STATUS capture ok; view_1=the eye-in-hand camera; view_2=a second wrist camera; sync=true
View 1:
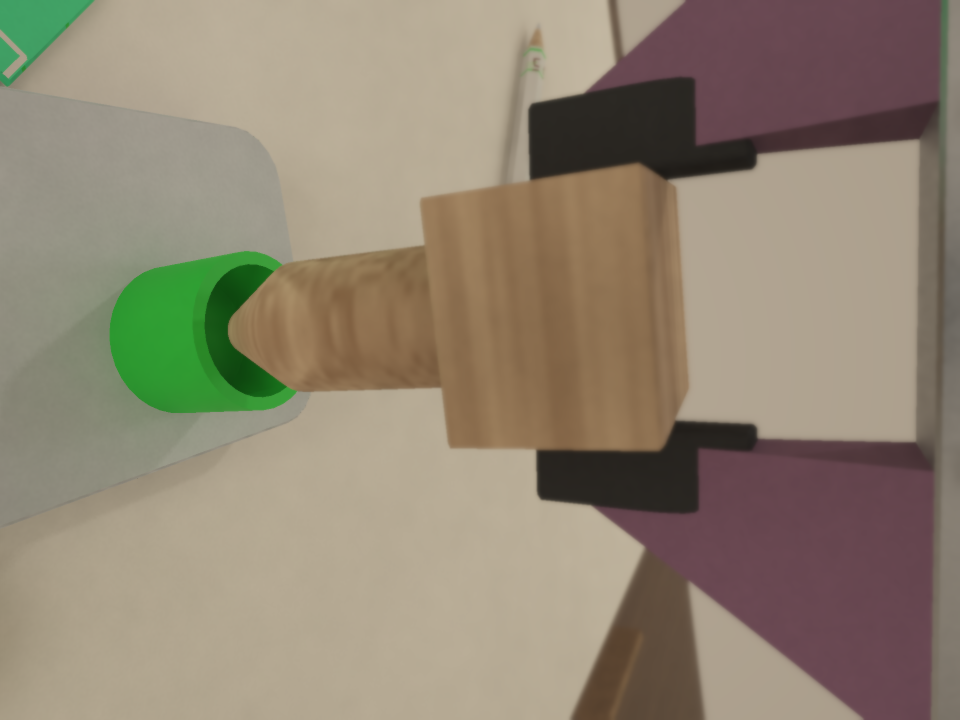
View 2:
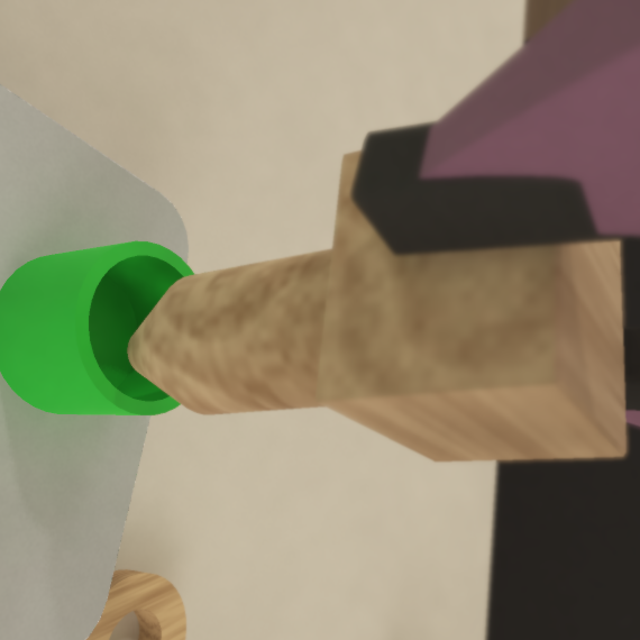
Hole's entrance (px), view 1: (260,330)
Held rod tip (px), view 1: (242,331)
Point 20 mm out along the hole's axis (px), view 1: (352,320)
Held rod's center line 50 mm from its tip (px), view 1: (527,309)
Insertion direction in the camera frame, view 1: [-0.88, 0.06, 0.46]
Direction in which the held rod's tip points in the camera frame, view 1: [-0.92, 0.04, 0.39]
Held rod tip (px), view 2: (144,352)
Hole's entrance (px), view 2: (150,328)
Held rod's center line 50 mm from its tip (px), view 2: (440,314)
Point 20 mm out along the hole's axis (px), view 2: (247,321)
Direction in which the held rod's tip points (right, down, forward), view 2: [-0.88, 0.09, 0.47]
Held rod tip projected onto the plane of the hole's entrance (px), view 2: (142,352)
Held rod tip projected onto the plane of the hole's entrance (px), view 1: (241,331)
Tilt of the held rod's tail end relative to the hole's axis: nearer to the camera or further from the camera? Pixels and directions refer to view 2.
Further
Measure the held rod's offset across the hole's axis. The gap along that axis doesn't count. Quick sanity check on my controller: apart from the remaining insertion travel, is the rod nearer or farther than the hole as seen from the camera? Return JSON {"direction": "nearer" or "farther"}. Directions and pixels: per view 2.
{"direction": "nearer"}
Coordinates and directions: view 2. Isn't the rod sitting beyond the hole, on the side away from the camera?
No
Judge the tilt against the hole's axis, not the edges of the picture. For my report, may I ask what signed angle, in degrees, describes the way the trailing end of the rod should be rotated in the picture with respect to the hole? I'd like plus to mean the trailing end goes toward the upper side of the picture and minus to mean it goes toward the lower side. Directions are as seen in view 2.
-3°
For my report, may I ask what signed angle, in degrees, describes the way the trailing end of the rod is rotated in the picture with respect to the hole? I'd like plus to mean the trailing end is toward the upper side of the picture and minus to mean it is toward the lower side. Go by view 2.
+3°
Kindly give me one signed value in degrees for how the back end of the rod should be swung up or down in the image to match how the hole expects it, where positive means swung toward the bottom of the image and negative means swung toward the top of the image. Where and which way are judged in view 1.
-2°
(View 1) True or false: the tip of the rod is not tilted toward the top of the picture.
False
